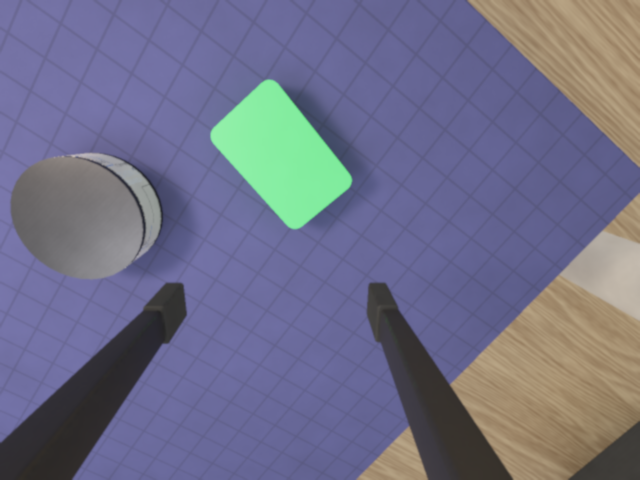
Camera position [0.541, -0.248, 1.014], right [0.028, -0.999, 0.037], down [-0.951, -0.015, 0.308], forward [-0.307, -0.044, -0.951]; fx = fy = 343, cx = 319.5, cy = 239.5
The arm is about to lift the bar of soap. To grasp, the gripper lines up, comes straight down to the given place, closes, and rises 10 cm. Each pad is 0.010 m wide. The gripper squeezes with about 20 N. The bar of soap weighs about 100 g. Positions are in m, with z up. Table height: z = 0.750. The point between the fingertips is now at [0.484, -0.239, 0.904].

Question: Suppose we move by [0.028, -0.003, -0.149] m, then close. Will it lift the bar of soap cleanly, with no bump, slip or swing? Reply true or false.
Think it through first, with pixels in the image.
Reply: Open fingertips: [253, 169] and [340, 171]
Their height above the table: 0.005 m
Way in: a finger hits the bar of soap at [343, 167].
Answer: false
